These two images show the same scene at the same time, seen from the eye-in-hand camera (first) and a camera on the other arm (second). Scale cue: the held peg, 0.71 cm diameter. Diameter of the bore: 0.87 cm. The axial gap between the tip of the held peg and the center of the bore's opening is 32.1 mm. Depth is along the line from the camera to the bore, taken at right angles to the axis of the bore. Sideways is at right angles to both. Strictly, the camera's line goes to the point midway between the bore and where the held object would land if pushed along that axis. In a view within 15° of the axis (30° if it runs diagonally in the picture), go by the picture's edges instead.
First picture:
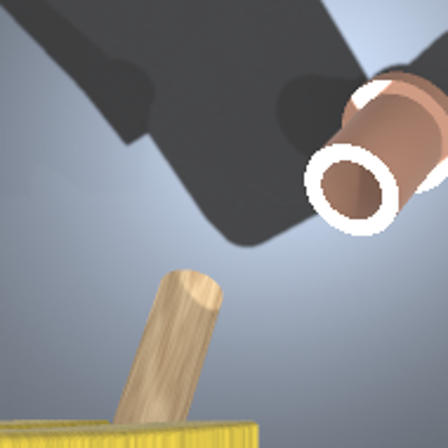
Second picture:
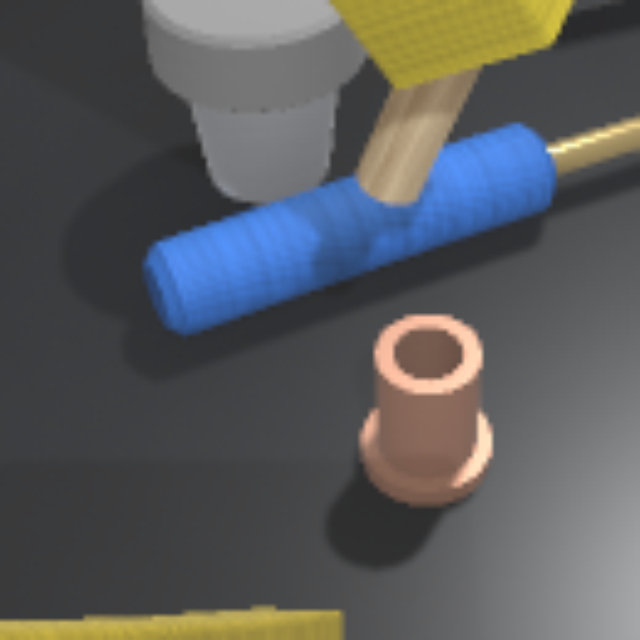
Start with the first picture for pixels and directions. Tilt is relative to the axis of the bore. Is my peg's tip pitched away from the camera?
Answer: No.
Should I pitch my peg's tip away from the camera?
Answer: Yes.
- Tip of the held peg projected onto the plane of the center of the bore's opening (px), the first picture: (308,170)
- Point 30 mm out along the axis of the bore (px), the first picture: (250,304)
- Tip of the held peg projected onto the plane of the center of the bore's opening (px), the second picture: (389,379)
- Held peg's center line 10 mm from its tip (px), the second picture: (420,111)
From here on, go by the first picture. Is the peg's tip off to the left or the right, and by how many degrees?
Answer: The left, 19°
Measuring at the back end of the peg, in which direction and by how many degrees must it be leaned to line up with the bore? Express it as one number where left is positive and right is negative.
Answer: +19°
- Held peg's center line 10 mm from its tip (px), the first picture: (170,358)
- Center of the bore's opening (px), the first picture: (351,190)
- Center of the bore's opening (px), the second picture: (428,353)
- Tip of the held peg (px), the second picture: (388,181)
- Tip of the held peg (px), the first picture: (191,291)
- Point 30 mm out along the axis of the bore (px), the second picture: (432,170)
